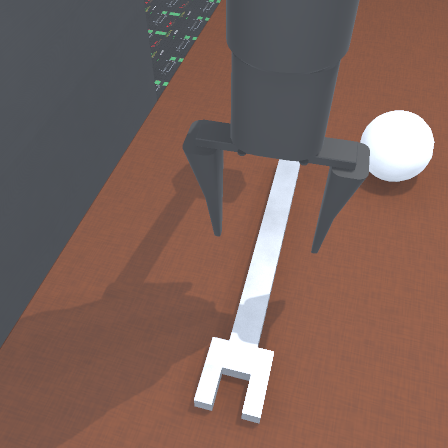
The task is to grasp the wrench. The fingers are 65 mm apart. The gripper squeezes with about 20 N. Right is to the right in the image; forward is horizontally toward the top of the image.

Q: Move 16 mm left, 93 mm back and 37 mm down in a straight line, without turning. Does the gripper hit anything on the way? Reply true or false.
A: false
